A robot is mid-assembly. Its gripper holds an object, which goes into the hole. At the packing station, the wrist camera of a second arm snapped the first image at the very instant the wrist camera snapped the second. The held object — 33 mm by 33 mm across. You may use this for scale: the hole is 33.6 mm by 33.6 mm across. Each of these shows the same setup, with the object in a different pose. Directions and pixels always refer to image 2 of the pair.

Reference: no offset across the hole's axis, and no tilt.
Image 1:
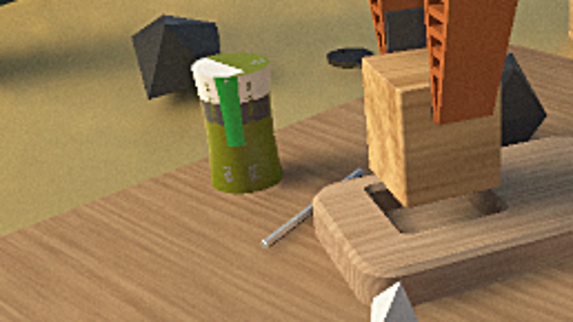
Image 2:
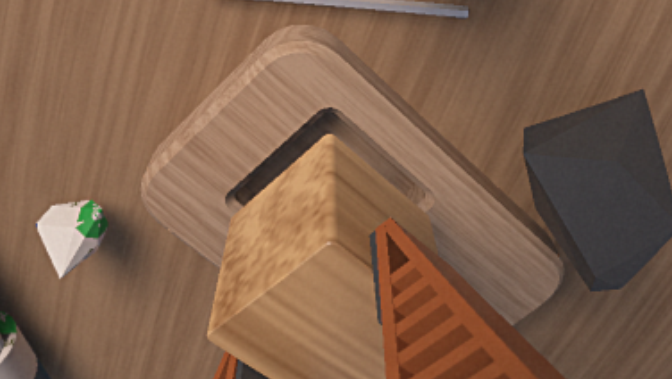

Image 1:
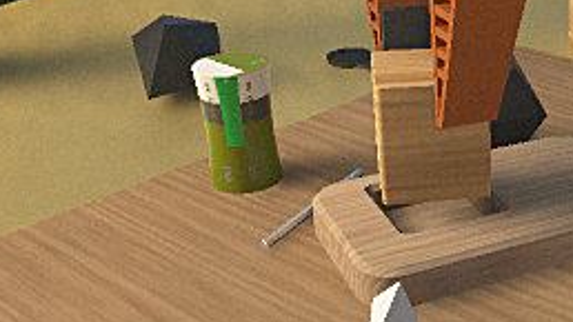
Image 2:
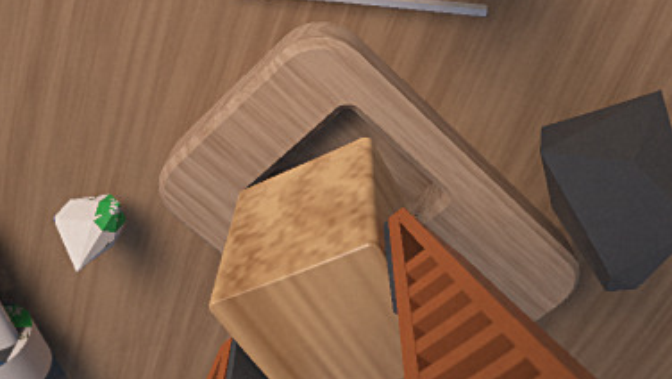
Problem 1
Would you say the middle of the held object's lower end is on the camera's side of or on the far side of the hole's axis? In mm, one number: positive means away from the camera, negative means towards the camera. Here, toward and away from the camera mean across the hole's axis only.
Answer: 0

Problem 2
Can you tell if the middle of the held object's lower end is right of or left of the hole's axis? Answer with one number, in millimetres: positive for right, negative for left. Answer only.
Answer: -2

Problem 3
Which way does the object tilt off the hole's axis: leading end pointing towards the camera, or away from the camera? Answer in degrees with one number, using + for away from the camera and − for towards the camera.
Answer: 0

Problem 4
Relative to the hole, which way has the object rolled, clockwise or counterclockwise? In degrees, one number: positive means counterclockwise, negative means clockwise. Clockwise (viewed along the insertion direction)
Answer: -17

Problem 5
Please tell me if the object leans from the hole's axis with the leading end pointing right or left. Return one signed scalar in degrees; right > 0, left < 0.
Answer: 0

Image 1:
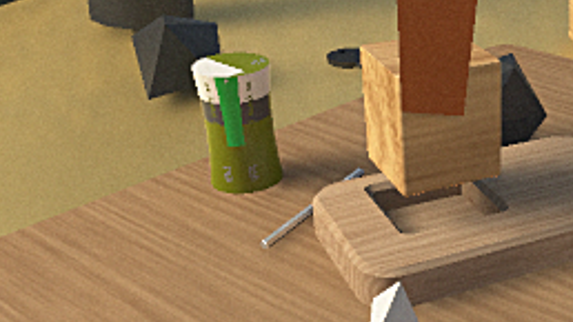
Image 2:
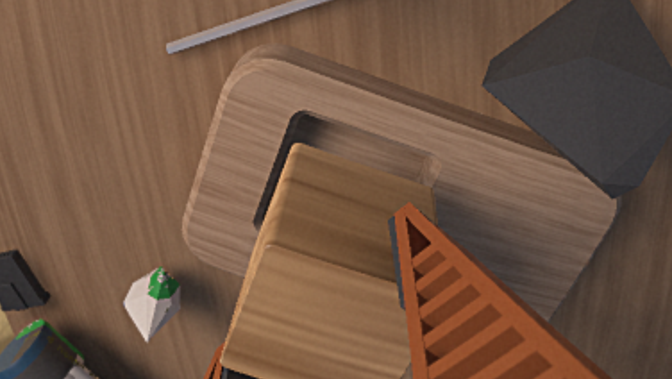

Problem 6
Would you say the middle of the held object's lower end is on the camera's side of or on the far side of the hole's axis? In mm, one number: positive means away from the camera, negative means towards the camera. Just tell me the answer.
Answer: 0

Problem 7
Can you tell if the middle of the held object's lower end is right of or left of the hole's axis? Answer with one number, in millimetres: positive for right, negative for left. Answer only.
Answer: 0

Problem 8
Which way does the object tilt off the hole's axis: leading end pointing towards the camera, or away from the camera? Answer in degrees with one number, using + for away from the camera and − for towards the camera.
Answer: 0

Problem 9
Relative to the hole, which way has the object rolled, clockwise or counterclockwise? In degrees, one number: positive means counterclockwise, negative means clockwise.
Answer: 0

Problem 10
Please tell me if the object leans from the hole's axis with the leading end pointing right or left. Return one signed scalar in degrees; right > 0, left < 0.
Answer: 0

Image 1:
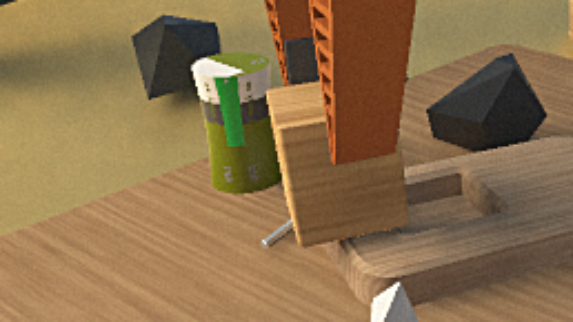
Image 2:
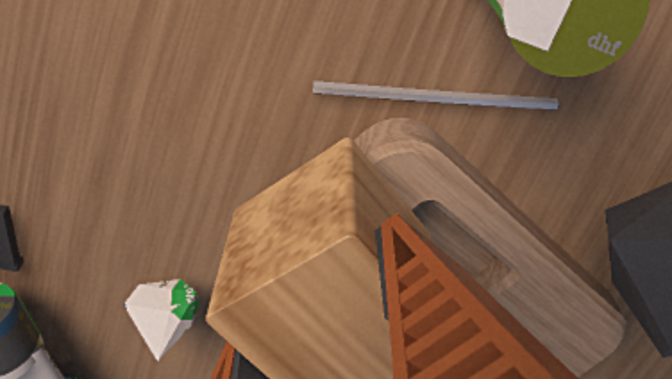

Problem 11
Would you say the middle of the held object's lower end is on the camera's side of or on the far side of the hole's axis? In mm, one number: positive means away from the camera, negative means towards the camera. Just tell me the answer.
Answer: -23

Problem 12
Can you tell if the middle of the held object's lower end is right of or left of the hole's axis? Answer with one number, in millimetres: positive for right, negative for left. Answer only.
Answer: -20

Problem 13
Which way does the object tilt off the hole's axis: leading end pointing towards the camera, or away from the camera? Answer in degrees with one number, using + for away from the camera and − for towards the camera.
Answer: 3

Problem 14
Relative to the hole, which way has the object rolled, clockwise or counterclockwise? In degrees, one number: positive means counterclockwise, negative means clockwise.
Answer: -8

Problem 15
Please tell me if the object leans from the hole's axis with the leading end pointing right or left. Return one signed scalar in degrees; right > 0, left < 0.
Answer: 1

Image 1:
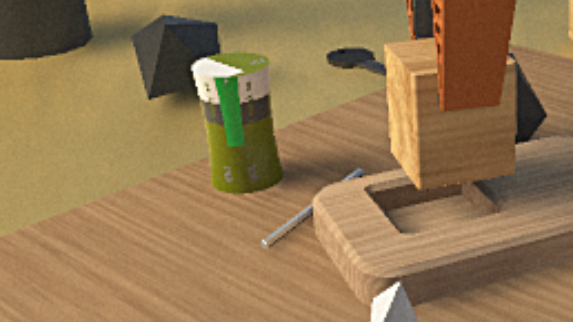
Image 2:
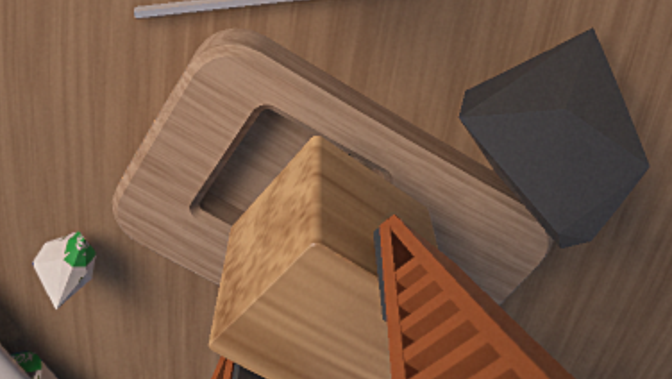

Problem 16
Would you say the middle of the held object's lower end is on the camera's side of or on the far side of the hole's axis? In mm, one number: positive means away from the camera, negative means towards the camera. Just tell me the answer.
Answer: 0

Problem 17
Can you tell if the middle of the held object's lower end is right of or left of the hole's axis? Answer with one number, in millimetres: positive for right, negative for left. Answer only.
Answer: 9

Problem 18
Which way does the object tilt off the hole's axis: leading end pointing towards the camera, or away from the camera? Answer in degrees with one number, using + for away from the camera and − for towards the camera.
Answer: 0

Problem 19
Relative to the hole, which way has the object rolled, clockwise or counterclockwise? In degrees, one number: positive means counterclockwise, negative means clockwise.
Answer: -5

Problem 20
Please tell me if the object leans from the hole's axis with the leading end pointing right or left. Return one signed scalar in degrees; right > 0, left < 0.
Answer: 0

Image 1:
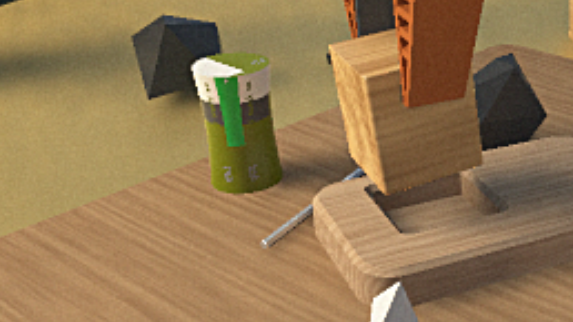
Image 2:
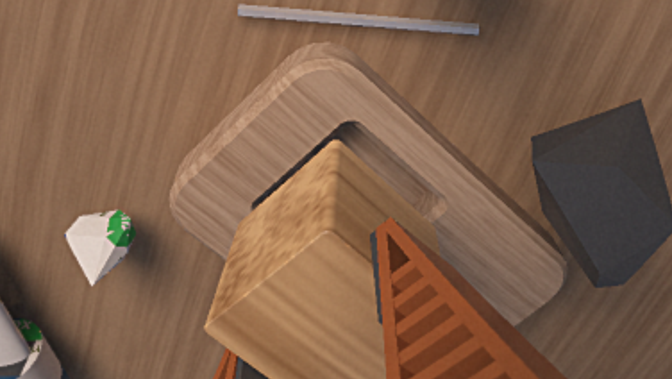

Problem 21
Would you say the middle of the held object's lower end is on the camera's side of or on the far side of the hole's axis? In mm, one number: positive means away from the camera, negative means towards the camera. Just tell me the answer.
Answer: -5

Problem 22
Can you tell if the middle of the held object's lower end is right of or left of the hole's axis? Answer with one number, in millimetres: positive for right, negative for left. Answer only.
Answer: -4

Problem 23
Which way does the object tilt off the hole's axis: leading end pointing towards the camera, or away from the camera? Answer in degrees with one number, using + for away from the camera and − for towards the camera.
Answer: 5

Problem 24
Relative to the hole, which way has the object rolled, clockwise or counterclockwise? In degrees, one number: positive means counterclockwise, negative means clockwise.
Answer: 0

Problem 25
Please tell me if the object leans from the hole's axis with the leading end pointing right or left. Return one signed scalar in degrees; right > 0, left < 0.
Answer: 4
